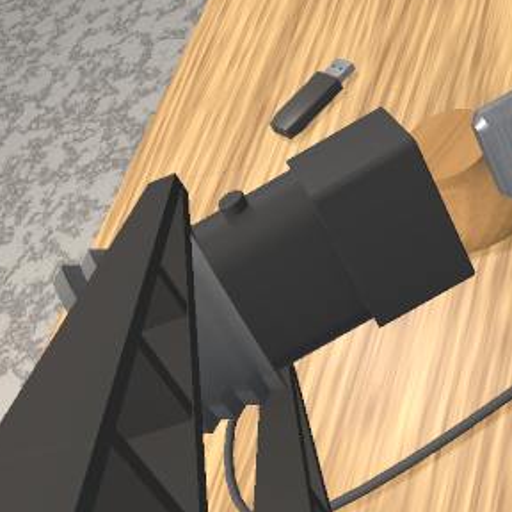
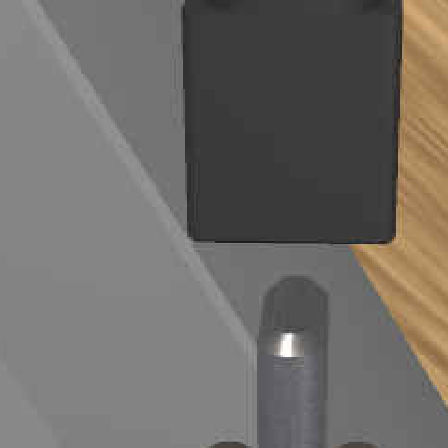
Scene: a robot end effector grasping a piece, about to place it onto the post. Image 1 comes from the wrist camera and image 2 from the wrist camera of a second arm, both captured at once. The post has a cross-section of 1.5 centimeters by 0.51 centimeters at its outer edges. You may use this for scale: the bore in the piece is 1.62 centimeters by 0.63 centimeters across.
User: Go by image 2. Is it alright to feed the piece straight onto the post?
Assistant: Yes. It's lined up and straight, so slide it straight on.

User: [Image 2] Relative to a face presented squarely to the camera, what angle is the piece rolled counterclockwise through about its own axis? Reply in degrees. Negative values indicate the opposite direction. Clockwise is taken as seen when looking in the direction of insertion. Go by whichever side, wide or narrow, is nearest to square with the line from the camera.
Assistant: -2

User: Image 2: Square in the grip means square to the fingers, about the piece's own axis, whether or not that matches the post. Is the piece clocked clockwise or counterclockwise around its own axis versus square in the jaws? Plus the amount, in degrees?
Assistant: 7 degrees counterclockwise
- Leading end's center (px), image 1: (429, 190)
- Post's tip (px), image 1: (487, 160)
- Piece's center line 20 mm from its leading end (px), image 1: (305, 260)
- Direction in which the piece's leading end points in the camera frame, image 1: [0.87, -0.49, -0.06]
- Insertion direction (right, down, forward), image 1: [0.87, -0.49, -0.06]
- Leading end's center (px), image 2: (297, 190)
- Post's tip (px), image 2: (294, 303)
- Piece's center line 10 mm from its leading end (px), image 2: (297, 55)
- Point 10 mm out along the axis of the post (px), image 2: (294, 177)
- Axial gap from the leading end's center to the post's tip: 9.1 mm
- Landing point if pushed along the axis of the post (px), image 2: (296, 305)
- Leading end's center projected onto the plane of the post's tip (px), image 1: (486, 157)
